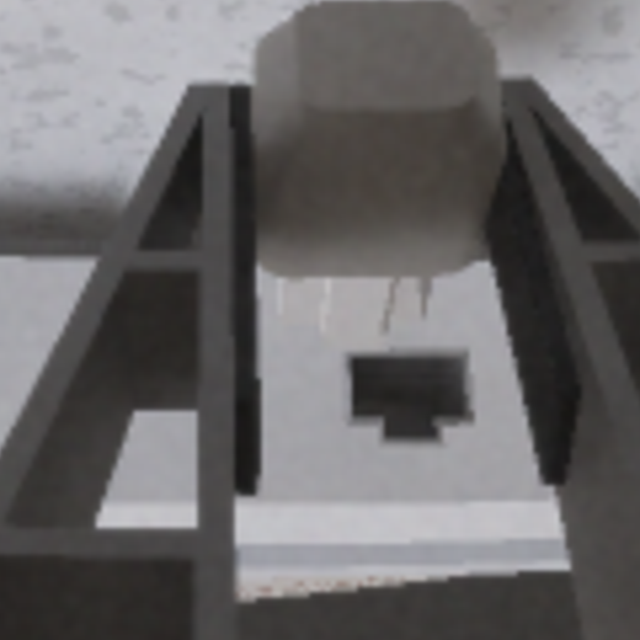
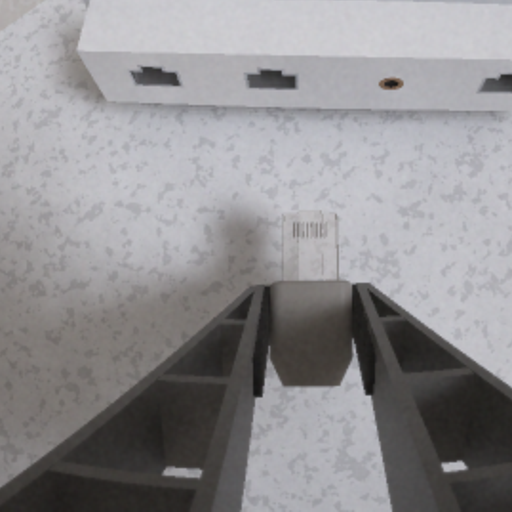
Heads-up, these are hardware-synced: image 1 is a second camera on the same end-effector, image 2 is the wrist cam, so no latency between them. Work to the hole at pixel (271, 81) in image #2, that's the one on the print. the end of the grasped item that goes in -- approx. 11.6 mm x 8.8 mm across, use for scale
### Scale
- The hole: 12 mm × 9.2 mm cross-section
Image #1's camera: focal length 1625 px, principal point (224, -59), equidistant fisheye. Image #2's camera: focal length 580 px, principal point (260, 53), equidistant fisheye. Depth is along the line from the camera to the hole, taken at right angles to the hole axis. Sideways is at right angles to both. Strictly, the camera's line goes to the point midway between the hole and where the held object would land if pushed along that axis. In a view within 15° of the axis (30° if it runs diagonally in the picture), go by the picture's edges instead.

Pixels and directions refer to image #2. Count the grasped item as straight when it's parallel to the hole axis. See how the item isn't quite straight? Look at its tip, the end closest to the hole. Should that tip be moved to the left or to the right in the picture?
Right
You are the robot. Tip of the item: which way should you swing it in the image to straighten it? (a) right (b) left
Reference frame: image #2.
a
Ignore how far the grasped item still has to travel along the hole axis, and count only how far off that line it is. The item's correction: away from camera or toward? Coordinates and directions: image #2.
Away from the camera.
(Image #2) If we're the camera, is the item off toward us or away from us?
toward us
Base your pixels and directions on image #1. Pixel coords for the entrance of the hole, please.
(408, 388)
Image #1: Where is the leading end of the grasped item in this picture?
(349, 288)
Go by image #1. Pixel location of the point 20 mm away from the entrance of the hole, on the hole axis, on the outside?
(439, 315)
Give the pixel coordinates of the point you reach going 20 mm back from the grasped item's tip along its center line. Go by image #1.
(367, 176)
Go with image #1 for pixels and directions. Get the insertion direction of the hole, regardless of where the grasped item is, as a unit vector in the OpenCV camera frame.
[-0.05, 0.58, 0.81]
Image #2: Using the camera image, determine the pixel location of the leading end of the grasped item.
(309, 216)
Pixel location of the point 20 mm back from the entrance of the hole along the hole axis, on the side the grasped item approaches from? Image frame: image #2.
(267, 156)
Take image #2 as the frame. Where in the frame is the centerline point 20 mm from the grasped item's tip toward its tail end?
(310, 307)
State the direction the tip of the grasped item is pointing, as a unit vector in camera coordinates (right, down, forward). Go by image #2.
[0.01, -0.86, 0.52]
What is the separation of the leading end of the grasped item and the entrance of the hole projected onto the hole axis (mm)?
35 mm
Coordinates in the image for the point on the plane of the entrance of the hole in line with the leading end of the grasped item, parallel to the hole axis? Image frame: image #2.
(313, 74)
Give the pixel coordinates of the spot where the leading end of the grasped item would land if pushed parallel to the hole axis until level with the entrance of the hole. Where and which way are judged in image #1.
(309, 423)
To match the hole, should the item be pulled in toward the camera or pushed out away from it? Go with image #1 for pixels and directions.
Pushed out
